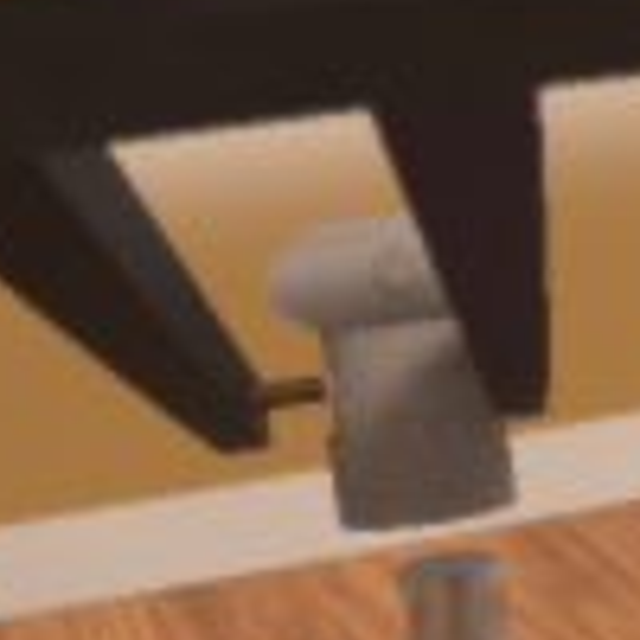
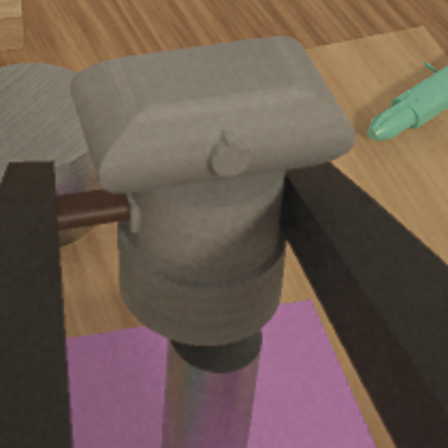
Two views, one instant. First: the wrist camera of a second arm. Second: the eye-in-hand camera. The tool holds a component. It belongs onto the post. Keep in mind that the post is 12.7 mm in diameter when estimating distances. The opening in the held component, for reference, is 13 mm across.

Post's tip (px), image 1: (447, 563)
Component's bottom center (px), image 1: (428, 513)
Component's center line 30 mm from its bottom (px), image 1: (393, 267)
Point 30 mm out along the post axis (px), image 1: (412, 316)
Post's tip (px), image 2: (215, 332)
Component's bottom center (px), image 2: (199, 282)
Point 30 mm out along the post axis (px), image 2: (230, 181)
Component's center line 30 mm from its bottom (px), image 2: (207, 111)
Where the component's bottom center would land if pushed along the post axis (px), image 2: (196, 307)
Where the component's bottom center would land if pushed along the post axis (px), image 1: (435, 556)
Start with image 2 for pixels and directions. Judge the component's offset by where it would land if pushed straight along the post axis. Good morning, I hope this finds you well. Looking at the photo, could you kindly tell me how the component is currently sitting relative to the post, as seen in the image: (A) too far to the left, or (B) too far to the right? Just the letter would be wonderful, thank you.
A
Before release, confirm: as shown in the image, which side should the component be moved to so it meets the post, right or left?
Right
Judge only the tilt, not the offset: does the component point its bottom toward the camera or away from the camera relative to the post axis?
Toward
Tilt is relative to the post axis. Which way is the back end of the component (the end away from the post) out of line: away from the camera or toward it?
Away from the camera
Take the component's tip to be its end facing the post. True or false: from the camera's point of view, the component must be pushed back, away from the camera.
False
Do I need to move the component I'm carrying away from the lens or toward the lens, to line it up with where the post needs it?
I need to move it toward the lens.
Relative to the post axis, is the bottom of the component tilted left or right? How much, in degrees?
Right, 1.5 degrees
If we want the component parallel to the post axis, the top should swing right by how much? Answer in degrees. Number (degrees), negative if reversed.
1.5
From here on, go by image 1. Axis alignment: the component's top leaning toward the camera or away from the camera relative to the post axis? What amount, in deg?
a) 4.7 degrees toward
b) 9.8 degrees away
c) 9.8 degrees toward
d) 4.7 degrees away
d
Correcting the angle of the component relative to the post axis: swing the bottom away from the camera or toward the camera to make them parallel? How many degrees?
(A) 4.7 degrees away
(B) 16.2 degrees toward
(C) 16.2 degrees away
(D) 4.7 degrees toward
A
